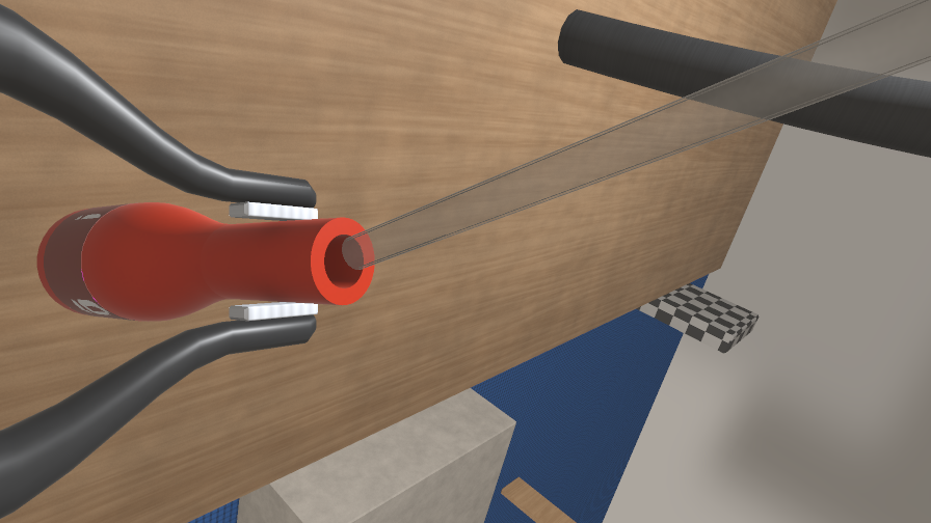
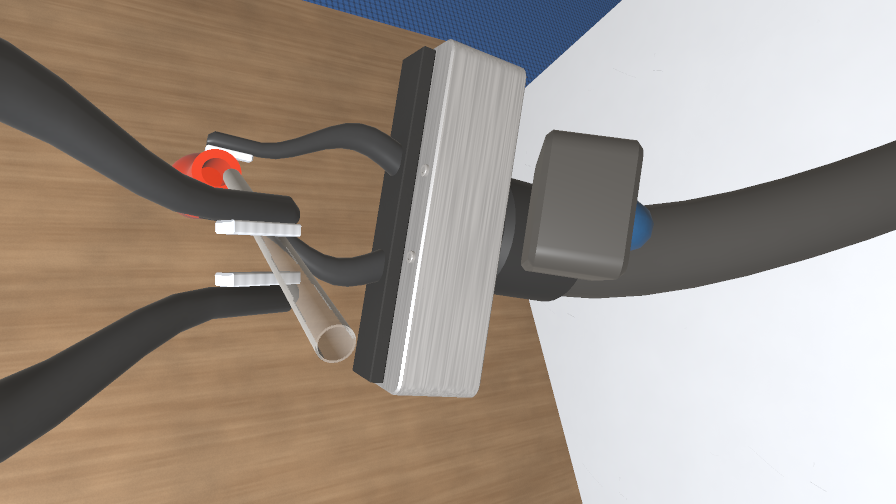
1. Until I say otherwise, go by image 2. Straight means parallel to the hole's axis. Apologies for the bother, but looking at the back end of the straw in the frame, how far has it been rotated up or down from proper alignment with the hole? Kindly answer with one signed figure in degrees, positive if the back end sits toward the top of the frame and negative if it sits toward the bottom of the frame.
-15.0°
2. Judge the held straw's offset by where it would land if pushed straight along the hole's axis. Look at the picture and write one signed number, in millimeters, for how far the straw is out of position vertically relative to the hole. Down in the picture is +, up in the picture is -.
+2.0 mm
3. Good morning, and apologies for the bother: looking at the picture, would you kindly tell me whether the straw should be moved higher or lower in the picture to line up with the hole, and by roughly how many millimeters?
Higher, by 2.0 mm
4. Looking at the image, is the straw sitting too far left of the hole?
No
